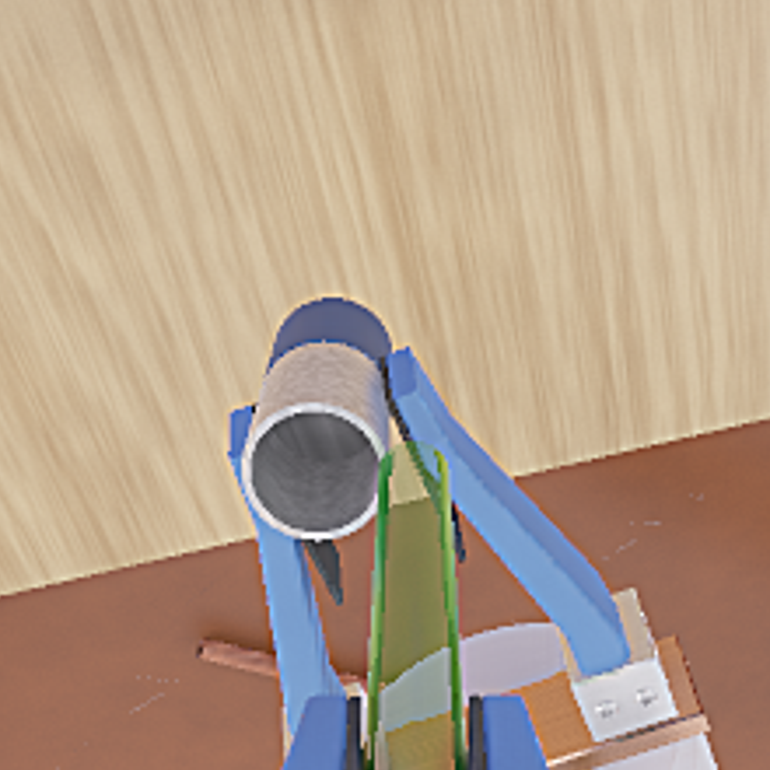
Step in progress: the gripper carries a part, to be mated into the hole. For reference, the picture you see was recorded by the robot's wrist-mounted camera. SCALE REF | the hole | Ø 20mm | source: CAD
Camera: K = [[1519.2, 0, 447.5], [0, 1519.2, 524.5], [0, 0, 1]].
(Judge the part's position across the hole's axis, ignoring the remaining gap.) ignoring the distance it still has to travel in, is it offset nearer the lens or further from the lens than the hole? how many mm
nearer the lens, 1.7 mm
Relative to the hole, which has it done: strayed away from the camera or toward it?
toward
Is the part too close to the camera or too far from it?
Too close
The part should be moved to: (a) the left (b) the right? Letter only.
a
